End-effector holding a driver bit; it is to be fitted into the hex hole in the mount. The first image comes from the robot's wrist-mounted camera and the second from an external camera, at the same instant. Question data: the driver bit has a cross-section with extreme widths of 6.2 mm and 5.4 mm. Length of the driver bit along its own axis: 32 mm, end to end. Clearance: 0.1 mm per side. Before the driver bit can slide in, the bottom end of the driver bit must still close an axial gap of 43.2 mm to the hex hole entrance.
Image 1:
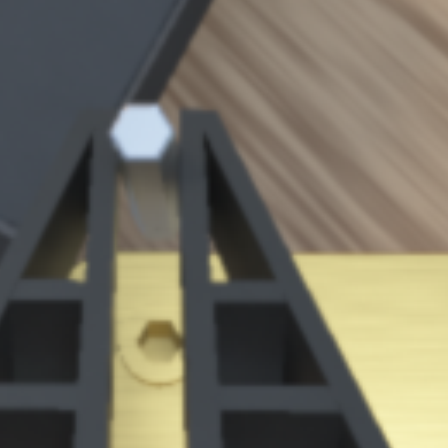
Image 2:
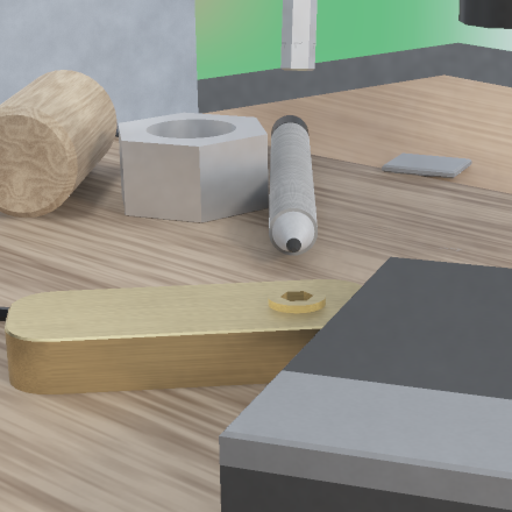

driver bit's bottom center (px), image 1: (159, 215)
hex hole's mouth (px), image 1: (159, 341)
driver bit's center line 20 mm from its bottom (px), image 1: (149, 167)
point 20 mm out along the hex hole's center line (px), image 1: (160, 291)
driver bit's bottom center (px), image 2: (297, 70)
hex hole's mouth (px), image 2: (296, 296)
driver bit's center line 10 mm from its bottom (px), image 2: (299, 13)
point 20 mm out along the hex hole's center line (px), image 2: (296, 194)
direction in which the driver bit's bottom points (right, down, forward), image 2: [-0.03, 0.98, 0.22]
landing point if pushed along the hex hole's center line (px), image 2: (298, 296)
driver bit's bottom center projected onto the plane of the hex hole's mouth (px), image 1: (157, 337)
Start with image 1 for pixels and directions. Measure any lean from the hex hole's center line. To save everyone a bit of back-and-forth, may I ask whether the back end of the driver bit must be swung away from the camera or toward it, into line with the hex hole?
Away
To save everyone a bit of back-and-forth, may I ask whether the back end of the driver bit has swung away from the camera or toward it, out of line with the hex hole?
Toward
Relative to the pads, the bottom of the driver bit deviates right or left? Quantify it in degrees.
3° right
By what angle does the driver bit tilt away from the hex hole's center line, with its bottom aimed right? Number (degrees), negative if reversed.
3
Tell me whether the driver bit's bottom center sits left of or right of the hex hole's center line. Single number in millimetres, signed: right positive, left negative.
0
